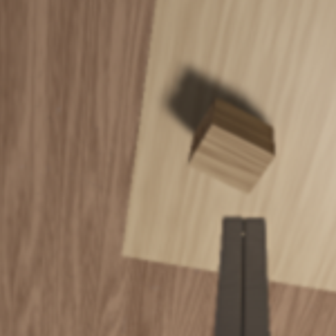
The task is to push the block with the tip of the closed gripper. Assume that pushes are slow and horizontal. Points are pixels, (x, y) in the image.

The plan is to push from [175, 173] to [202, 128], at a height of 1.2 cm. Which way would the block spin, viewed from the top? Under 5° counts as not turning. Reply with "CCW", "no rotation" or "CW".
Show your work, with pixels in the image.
In the image, it goes mostly up.
The center of mass is at [232, 145].
The push's line passes left of the center of mass.
Pushing up, left of the center of mass, turns it clockwise.
Answer: CW
